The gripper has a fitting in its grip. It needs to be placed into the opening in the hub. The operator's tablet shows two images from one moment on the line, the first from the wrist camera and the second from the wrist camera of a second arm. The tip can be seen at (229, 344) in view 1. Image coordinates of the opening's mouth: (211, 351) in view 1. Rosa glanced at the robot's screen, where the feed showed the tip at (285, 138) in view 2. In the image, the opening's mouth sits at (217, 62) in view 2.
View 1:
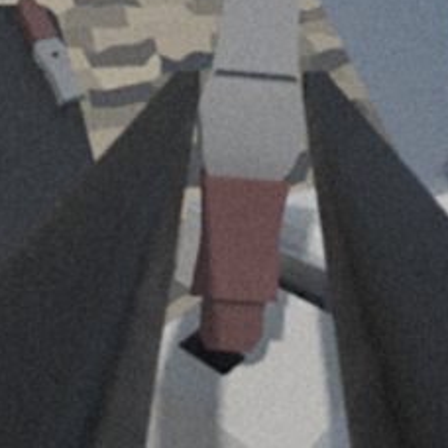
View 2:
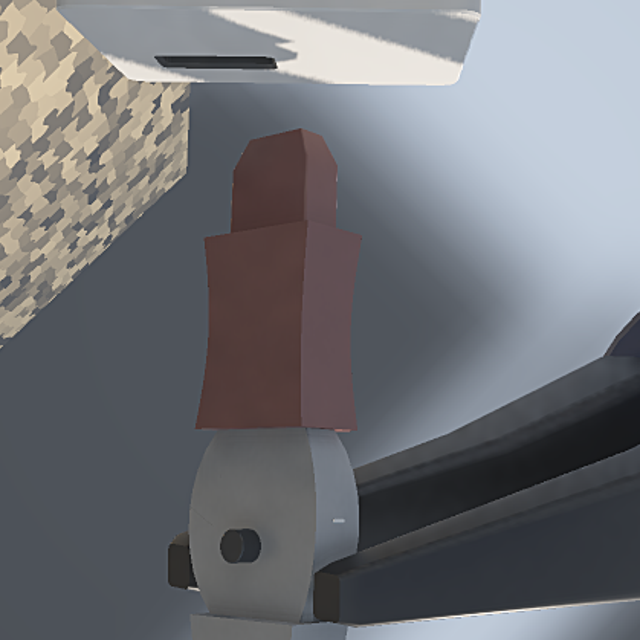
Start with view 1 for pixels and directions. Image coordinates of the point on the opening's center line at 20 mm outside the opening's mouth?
(210, 247)
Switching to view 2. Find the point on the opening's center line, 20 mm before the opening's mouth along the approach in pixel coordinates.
(213, 270)
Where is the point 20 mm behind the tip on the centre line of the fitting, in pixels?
(278, 339)
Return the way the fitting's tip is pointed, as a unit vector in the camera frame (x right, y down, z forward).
[0.02, -0.98, 0.18]
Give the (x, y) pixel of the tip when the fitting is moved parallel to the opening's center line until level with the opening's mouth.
(286, 69)
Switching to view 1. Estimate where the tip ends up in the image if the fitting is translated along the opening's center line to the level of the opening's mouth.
(229, 380)
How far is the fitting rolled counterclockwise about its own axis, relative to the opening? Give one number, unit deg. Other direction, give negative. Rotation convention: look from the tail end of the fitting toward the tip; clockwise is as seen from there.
39
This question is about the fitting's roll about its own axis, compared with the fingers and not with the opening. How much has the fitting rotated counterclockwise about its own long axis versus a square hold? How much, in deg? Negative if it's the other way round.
0
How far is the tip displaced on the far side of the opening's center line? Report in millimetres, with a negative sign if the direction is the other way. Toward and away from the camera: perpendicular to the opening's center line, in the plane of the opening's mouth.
-6.5
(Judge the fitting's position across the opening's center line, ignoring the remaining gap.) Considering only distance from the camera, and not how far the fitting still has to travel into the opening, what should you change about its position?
Move it farther from the camera
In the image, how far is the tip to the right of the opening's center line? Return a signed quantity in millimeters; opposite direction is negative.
2.9
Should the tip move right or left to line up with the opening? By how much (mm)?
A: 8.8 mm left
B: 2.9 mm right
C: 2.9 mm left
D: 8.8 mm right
C
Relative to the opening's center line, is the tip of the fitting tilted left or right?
left
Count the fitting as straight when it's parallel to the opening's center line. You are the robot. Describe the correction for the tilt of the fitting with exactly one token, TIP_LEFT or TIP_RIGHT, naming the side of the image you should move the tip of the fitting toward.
TIP_RIGHT
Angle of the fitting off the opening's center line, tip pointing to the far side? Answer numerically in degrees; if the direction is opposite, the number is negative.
-7
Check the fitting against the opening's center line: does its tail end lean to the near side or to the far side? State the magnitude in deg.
7° to the far side
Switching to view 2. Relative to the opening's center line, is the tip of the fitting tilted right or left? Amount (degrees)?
1° right
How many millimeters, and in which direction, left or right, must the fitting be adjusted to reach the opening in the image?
6.8 mm, left
